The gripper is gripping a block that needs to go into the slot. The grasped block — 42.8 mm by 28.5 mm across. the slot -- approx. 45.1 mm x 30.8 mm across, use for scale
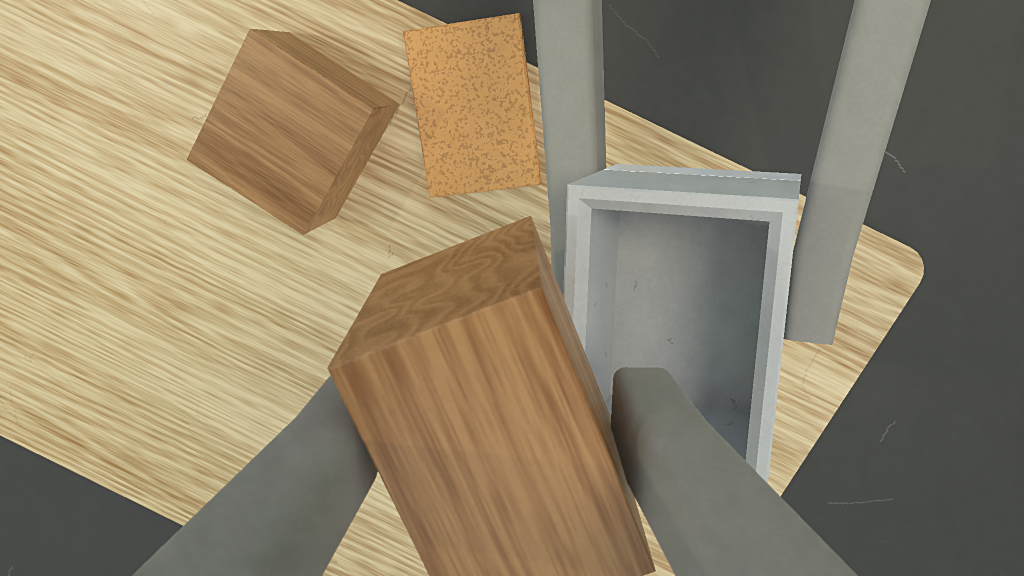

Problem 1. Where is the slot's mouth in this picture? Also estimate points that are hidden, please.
[666, 341]
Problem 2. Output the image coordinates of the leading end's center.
[500, 350]
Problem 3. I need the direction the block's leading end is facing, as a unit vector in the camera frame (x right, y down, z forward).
[-0.01, -0.27, 0.96]
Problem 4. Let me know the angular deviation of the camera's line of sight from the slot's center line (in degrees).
19.3
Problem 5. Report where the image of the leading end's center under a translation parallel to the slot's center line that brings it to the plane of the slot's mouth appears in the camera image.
[514, 338]
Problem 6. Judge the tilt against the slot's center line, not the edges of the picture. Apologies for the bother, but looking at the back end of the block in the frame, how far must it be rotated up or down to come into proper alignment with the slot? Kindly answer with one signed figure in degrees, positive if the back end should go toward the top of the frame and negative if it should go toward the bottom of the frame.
+1.8°
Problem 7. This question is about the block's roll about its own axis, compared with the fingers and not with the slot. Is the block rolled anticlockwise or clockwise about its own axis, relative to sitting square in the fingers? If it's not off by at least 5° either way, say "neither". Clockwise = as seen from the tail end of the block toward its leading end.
anticlockwise
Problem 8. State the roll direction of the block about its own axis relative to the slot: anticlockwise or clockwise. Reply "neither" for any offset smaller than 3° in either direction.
anticlockwise
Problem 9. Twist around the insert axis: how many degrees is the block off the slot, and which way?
22.5°, counterclockwise
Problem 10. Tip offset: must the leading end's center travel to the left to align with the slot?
no
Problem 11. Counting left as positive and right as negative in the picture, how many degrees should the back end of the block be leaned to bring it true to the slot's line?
19.9°
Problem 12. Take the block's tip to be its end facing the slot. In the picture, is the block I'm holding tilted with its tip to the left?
Yes
